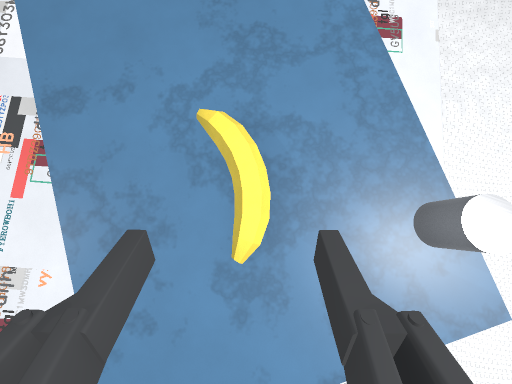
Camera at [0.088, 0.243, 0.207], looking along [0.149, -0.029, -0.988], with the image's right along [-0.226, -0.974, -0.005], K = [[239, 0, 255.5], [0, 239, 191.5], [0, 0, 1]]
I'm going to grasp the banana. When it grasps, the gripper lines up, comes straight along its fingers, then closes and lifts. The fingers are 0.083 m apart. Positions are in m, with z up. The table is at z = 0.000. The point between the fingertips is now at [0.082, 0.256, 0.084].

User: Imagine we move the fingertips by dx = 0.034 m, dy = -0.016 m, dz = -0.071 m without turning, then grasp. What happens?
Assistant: It's held firmly, and lifts cleanly.

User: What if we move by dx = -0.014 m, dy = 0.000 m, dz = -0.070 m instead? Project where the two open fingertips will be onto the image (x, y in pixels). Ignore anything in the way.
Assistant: [193, 257] and [298, 257]

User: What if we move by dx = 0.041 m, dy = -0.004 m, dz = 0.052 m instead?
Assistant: [69, 124] and [332, 124]

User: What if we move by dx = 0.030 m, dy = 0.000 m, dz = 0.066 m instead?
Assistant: [15, 144] and [348, 144]

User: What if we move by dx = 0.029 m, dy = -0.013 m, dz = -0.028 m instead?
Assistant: [183, 193] and [312, 193]
